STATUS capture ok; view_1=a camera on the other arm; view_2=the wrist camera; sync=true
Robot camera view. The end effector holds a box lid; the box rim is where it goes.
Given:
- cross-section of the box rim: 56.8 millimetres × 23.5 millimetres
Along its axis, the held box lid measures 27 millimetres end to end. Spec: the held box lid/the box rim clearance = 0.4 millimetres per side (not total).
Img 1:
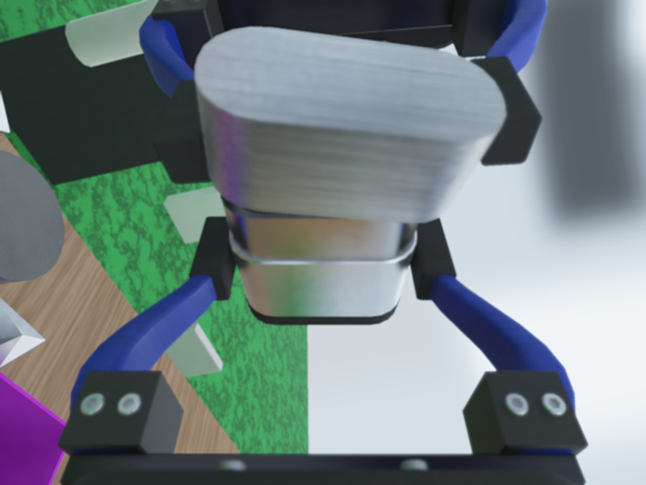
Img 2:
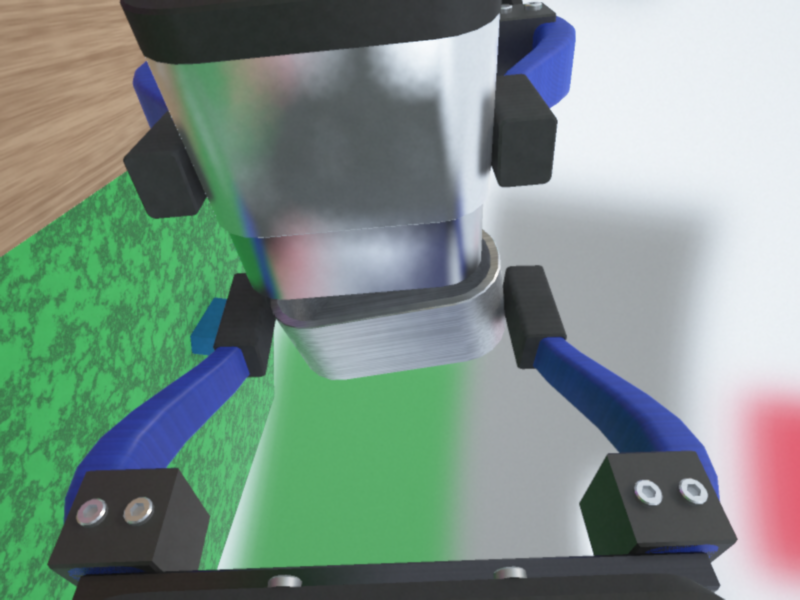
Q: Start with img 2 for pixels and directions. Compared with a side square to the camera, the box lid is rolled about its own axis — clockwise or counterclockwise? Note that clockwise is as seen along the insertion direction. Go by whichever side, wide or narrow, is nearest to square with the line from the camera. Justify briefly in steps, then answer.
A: Across its leading end, its midline runs from (269, 292) to (498, 251)
Square to the camera, that would run from (269, 313) to (490, 231)
So it's rolled about 14° counterclockwise
So: counterclockwise

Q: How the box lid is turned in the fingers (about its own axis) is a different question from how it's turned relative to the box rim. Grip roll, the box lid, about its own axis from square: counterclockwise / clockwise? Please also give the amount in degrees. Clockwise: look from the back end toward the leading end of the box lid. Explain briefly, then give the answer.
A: Across its leading end, its midline runs from (269, 292) to (498, 251)
Square in the fingers, that would run from (270, 291) to (498, 252)
So it's rolled about 1° clockwise
So: 1 degree clockwise

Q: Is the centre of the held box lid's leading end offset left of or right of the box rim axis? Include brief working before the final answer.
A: Leading end at (380, 272), box rim at (364, 258)
Gap along the axis ≈ 9.4 mm
Pushed straight on, it lands at (376, 245)
Its miss has a component of 14.1 px right
Scale that way ≈ 4.04 px/mm
Offset = 14.1 / 4.04 = 3.5 mm
So: right

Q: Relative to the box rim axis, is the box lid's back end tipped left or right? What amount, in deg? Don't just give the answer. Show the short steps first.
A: Leading end at (380, 272)
20 mm back along its center line: (396, 316)
If it were straight, that would be at (388, 321)
The difference has a component of 9.4 px right
At about 3.41 px/mm, that's 9.4 / 3.41 = 2.8 mm
Its back end leans asin(2.8 / 20) = 8° that way, so its leading end points left
So: 8 degrees right

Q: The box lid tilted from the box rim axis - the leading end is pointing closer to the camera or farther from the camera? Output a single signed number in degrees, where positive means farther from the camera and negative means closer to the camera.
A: -3

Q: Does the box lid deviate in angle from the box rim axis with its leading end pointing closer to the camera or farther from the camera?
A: closer

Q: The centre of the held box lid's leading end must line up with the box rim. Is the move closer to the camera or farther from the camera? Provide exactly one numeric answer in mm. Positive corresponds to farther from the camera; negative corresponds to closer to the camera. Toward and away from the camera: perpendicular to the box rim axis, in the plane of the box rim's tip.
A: -3.8

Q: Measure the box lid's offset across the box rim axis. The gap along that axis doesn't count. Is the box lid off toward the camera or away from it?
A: away
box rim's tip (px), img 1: (322, 186)
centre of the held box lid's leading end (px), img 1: (334, 171)
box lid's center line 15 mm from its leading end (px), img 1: (345, 126)
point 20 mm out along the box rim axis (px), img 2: (374, 311)
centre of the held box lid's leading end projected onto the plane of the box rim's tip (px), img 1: (334, 197)

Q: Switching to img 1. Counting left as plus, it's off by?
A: -3.1 mm

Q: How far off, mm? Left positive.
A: -3.1 mm
